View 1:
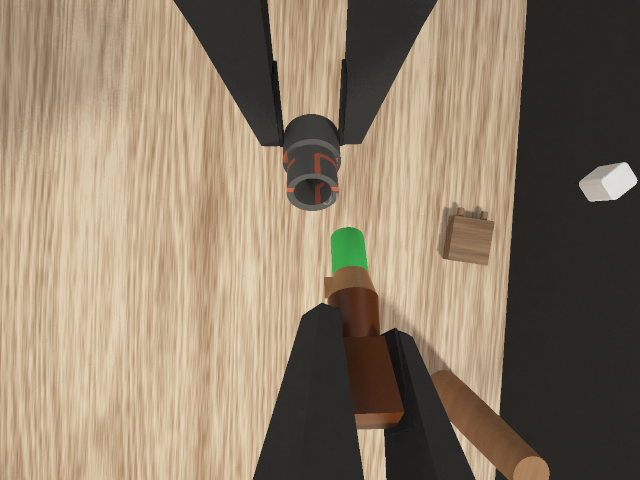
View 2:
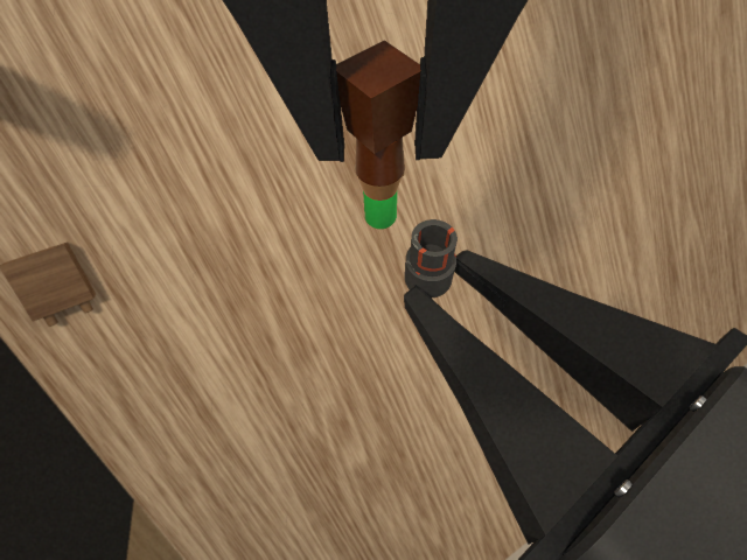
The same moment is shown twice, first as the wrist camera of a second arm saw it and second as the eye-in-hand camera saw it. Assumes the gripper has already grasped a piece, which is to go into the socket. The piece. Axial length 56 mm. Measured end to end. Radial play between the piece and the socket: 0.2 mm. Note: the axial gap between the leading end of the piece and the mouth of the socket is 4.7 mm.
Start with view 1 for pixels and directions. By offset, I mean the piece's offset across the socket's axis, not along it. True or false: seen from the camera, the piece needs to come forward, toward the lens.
True

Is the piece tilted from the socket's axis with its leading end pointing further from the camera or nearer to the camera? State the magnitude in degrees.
0.0 degrees

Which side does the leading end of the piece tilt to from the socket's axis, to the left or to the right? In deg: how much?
0.0 degrees

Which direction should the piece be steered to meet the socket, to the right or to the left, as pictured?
It should be steered to the left.

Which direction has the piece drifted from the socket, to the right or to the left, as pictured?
It has drifted to the right.
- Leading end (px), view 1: (347, 237)
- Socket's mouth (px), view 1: (312, 193)
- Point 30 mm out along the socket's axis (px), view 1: (314, 277)
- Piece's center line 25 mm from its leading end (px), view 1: (353, 305)
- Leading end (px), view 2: (380, 217)
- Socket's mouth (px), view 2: (434, 237)
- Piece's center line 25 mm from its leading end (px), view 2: (379, 163)
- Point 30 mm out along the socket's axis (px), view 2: (443, 175)
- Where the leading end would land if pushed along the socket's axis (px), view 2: (380, 225)
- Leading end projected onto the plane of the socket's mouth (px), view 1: (346, 226)
